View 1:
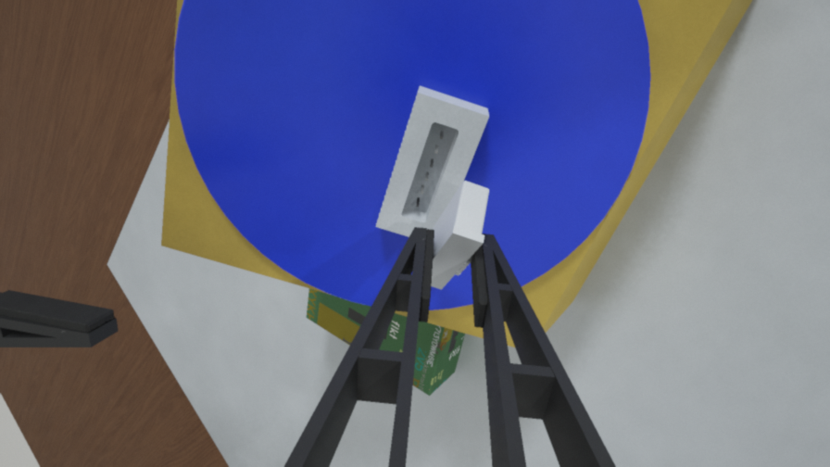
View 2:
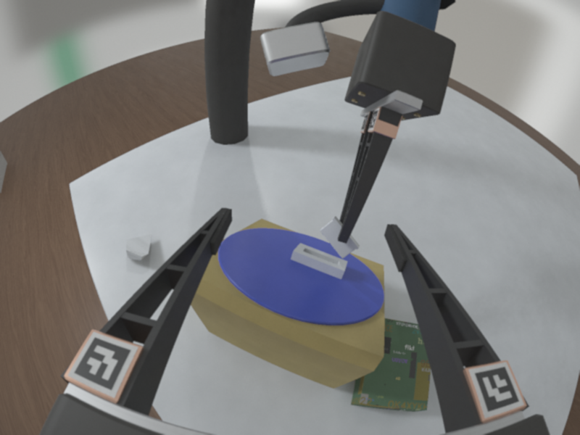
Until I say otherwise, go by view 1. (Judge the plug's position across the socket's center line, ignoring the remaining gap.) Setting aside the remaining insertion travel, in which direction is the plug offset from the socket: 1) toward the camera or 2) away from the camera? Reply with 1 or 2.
2

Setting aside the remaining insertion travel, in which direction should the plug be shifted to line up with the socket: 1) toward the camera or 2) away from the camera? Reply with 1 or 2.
1

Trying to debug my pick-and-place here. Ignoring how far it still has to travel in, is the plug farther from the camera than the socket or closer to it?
Farther

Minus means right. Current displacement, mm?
-7.9 mm

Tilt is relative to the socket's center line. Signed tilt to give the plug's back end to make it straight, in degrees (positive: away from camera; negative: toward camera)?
-30°

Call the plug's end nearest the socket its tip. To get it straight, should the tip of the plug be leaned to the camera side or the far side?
Lean it 30° to the far side.

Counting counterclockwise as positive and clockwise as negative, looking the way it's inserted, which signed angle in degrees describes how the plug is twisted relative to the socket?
-3°

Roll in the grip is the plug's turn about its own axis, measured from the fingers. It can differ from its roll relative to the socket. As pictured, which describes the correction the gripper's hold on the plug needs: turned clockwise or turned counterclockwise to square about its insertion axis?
It needs to be turned counterclockwise.

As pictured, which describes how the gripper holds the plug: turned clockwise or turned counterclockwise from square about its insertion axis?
It's held turned clockwise from square.

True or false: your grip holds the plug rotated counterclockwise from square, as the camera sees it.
False

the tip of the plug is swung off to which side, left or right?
right

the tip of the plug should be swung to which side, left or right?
left

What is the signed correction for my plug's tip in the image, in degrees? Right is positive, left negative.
-9°
